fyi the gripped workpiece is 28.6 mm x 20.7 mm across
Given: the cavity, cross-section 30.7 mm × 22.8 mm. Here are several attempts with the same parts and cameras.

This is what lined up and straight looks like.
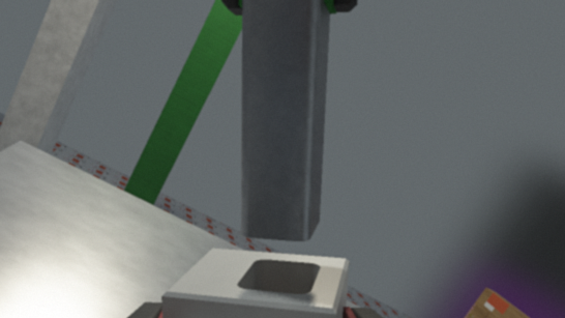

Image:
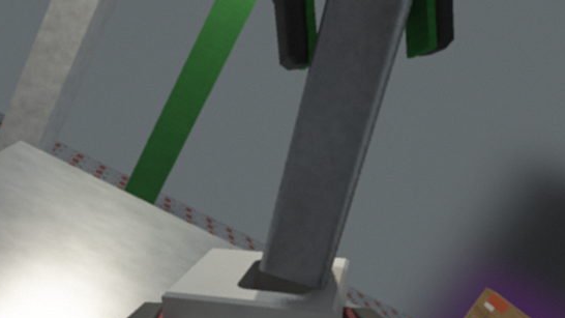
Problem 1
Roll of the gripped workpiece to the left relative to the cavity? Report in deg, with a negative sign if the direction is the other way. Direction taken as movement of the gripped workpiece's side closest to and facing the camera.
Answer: 0
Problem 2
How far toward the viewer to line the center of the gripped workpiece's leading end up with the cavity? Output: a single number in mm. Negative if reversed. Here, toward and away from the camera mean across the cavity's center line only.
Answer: -1.1
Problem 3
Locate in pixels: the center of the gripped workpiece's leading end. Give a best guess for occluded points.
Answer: x=297, y=266
